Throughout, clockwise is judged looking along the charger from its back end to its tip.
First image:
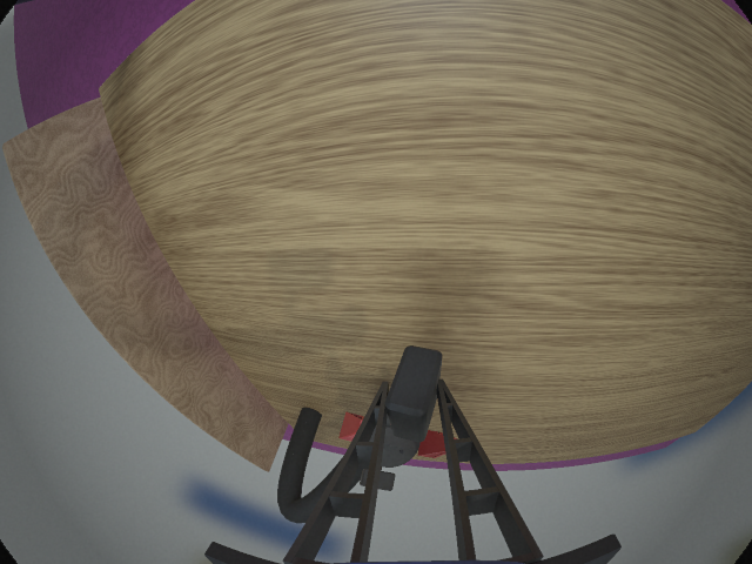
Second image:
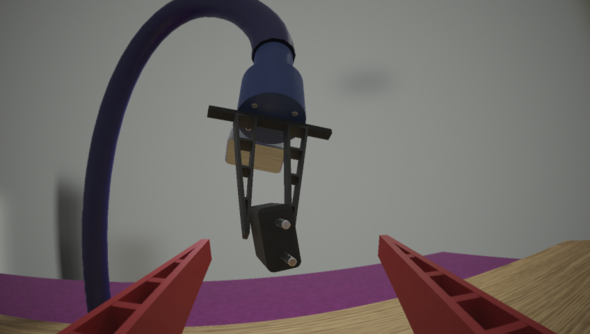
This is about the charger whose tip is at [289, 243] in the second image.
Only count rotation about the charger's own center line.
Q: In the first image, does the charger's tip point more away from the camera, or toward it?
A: Away

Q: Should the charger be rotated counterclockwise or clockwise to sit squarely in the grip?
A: Counterclockwise
